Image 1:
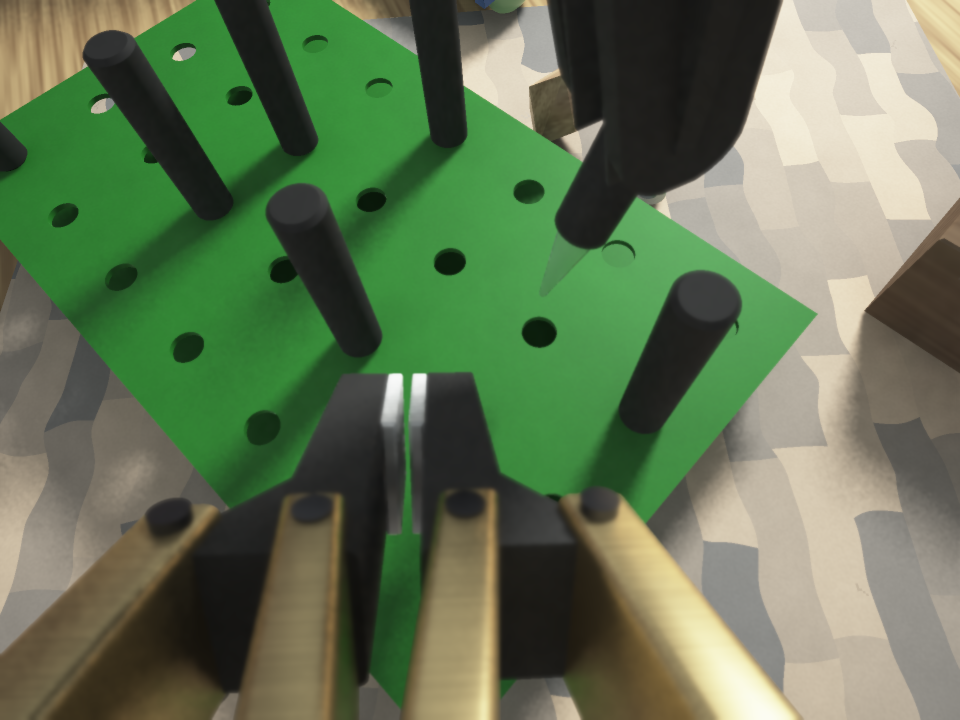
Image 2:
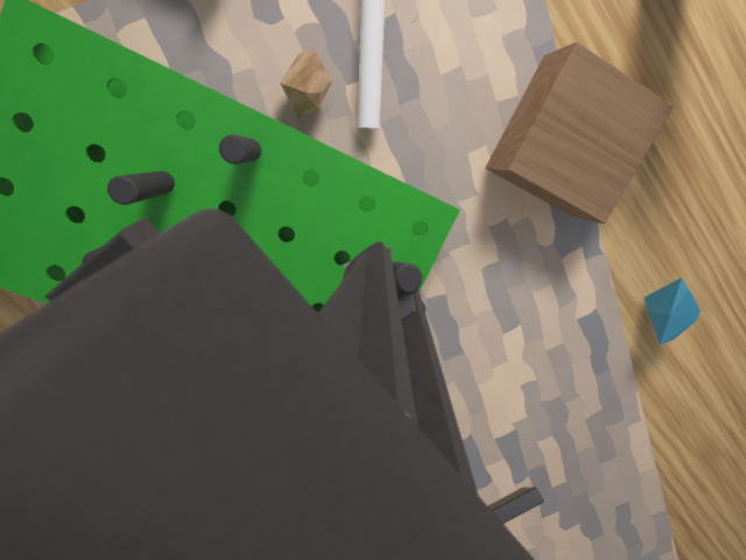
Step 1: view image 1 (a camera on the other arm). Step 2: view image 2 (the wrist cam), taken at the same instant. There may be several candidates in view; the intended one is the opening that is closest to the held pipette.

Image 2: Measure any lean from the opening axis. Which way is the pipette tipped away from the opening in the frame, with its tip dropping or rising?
dropping
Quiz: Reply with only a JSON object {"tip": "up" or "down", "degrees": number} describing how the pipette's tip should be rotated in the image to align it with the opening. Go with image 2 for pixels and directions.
{"tip": "up", "degrees": 9}
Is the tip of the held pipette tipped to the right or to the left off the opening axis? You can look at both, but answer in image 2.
Left
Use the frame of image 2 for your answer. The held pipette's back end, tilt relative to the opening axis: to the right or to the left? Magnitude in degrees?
Right, 15 degrees
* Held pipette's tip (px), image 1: (542, 293)
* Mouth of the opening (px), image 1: (539, 332)
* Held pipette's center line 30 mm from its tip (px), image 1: (602, 191)
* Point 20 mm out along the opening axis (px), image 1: (543, 285)
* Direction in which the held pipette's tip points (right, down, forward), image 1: [-0.25, 0.47, 0.85]
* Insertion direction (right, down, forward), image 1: [0.05, 0.43, 0.90]
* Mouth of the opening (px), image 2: (342, 258)
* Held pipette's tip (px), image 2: (344, 266)
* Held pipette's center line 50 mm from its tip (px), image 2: (387, 274)
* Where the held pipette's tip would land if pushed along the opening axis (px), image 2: (342, 258)
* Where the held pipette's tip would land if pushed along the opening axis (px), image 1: (539, 331)
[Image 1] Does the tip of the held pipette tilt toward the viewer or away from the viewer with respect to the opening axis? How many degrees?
Toward, 6 degrees
